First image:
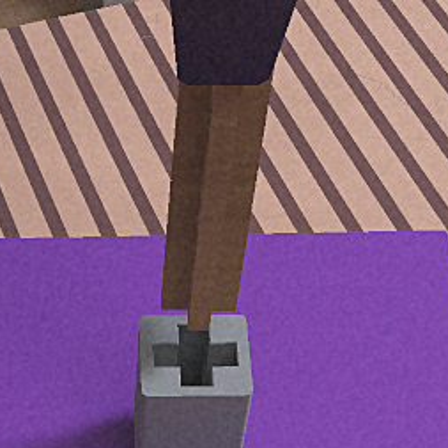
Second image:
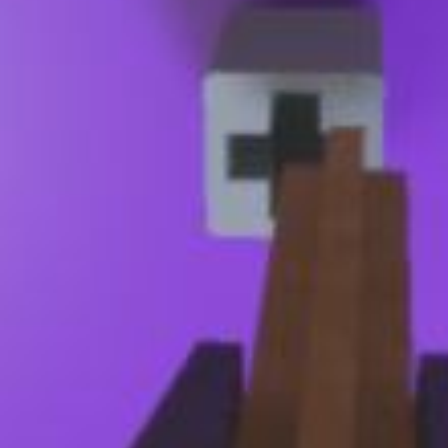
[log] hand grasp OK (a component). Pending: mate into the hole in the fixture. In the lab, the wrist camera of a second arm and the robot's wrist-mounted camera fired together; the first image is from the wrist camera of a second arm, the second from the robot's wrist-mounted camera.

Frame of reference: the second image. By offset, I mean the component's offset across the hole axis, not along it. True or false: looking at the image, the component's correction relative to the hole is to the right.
False
